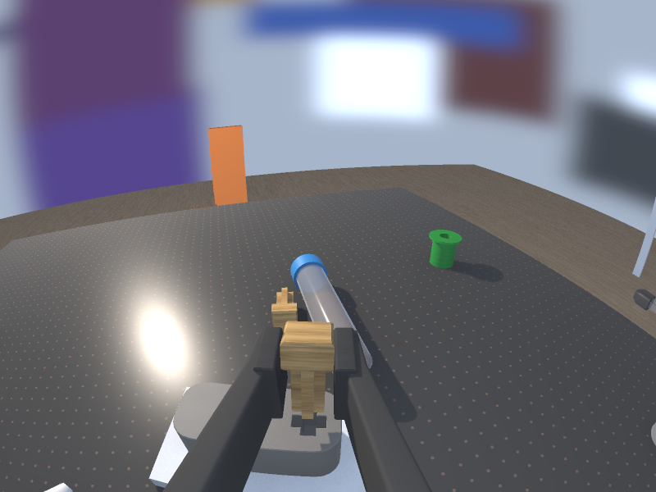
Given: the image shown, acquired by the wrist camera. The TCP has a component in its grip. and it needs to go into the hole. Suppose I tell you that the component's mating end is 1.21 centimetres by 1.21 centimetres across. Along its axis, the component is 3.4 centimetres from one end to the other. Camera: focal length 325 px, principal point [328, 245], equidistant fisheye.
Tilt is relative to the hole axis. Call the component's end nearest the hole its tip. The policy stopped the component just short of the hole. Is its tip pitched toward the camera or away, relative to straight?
Its tip is pitched toward the camera.
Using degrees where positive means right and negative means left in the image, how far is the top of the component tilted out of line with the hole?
3°
